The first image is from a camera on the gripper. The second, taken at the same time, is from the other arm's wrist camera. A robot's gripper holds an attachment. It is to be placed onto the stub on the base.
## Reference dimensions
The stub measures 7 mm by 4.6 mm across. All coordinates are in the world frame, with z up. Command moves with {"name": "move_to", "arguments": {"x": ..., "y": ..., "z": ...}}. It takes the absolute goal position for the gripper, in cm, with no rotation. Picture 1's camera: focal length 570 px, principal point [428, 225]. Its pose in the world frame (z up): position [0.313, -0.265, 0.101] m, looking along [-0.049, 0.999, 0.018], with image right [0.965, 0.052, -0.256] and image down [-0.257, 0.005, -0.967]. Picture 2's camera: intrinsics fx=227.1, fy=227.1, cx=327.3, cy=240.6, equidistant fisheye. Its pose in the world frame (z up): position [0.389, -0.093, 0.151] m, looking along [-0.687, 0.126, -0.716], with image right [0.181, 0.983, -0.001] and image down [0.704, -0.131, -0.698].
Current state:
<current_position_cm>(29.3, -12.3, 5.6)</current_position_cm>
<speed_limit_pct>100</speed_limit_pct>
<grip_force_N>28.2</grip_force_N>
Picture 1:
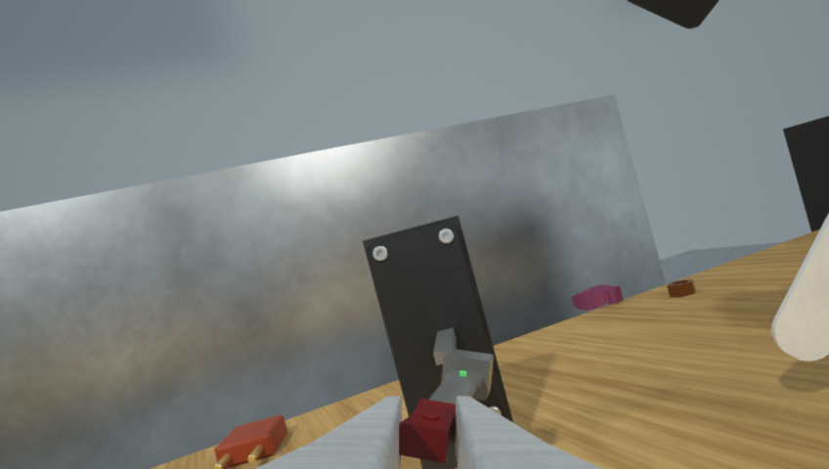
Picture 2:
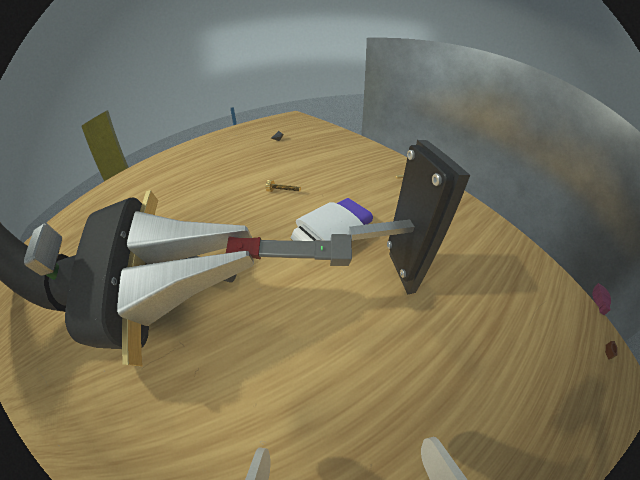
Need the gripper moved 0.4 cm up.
{"name": "move_to", "arguments": {"x": 29.3, "y": -12.3, "z": 6.0}}
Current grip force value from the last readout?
28.2 N
